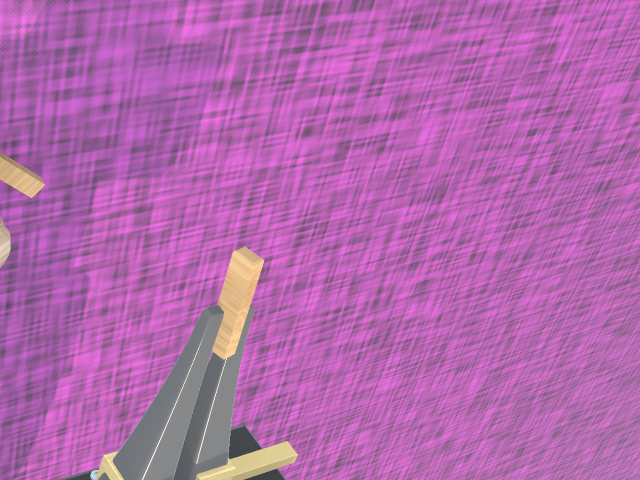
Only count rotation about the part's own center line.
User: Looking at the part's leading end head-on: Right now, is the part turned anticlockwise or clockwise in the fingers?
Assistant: anticlockwise
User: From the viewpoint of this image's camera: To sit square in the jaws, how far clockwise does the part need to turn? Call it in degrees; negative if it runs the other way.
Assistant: 14
